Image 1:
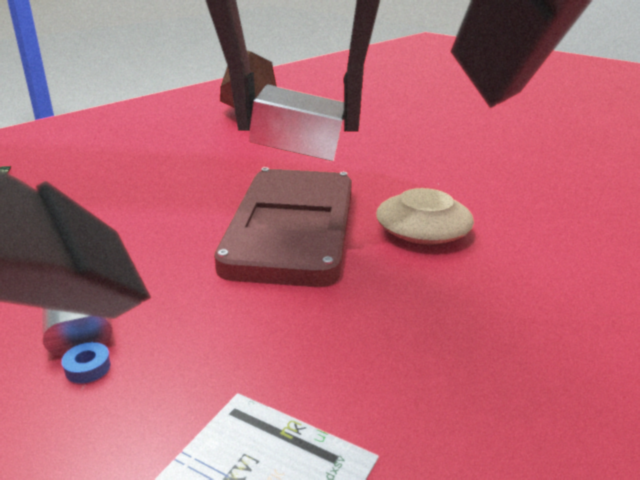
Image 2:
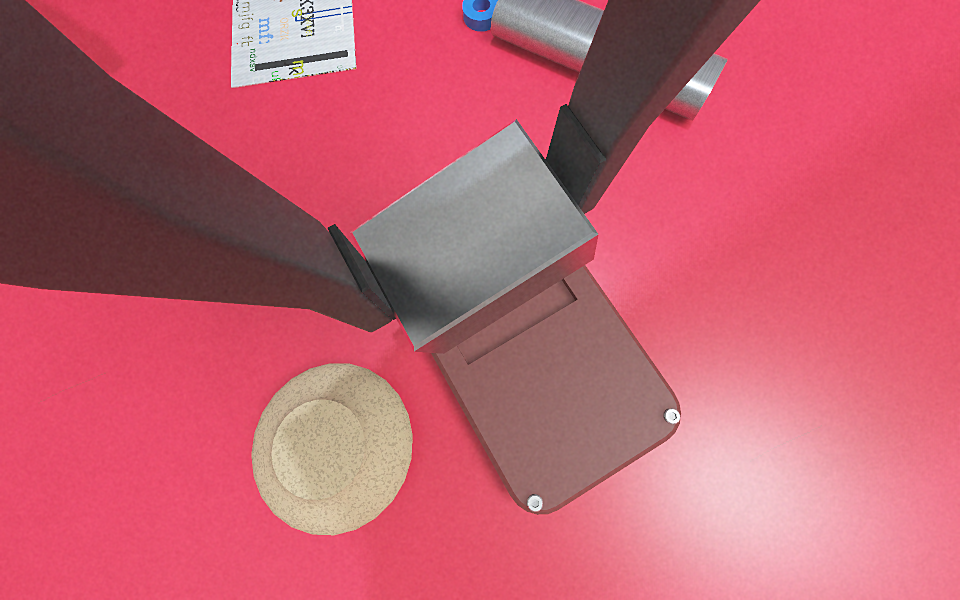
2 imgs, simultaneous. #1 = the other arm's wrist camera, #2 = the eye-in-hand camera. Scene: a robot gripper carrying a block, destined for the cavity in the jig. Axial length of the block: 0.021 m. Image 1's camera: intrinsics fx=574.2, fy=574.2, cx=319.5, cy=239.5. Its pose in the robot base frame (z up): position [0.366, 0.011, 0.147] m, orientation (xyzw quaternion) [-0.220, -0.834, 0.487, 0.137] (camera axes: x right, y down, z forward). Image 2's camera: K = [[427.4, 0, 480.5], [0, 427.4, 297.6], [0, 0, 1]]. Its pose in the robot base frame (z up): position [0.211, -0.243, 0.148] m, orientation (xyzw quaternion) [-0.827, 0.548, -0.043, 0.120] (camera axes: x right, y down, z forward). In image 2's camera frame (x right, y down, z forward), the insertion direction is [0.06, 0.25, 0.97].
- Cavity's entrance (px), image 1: (289, 216)
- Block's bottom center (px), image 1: (295, 142)
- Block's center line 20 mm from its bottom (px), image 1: (302, 102)
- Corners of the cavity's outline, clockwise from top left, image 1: (256, 202), (332, 206), (326, 232), (244, 227)
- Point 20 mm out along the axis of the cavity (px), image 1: (289, 181)
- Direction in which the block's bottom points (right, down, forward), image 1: [-0.19, 0.85, 0.49]
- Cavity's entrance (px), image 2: (500, 294)
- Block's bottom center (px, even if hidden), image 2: (486, 258)
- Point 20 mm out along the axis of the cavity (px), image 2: (498, 276)
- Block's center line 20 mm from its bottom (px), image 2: (466, 233)
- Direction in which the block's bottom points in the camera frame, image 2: [0.21, 0.15, 0.97]
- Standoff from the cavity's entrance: 41 mm
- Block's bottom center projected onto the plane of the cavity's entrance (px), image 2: (492, 299)
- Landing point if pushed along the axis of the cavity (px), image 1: (295, 216)
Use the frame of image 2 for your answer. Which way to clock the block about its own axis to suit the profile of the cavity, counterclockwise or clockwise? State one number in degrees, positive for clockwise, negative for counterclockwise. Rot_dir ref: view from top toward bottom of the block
0
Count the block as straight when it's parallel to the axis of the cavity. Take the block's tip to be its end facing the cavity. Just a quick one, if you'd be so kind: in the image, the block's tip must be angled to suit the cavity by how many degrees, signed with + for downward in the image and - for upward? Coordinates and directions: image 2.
+5°
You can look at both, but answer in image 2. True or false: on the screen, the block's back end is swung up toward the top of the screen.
False
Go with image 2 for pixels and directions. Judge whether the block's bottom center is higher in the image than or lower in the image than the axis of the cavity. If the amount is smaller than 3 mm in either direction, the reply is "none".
none
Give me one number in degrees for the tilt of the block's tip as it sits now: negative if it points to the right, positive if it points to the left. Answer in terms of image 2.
-9°
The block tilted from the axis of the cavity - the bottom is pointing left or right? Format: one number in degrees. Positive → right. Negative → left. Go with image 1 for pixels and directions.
-10
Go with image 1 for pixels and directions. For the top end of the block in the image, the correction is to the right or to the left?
left
